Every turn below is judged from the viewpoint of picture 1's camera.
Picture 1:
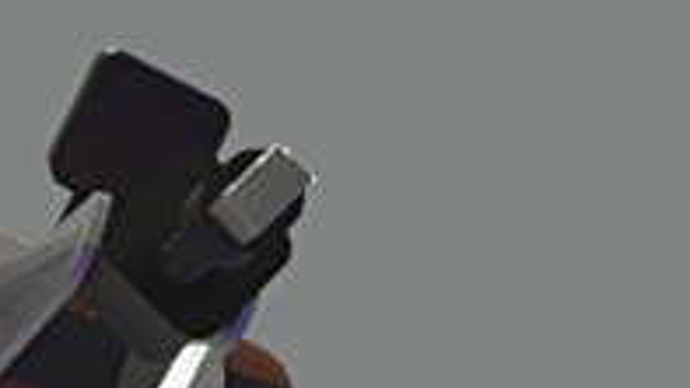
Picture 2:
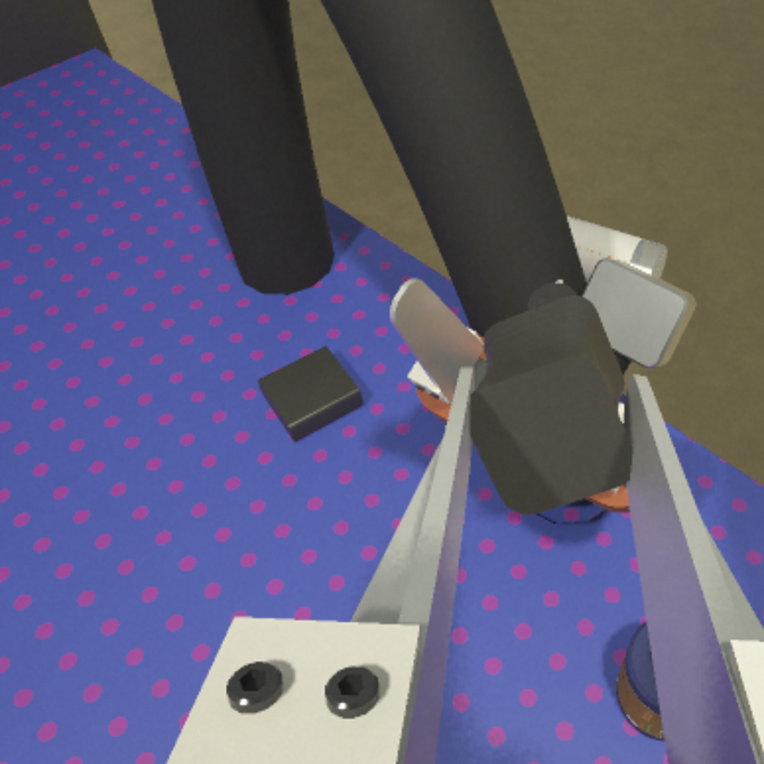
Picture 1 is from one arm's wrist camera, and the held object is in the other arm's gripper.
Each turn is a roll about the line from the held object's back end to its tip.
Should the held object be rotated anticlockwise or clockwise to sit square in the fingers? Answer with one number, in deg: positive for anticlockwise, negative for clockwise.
26
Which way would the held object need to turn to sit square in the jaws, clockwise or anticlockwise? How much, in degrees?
anticlockwise, 26°
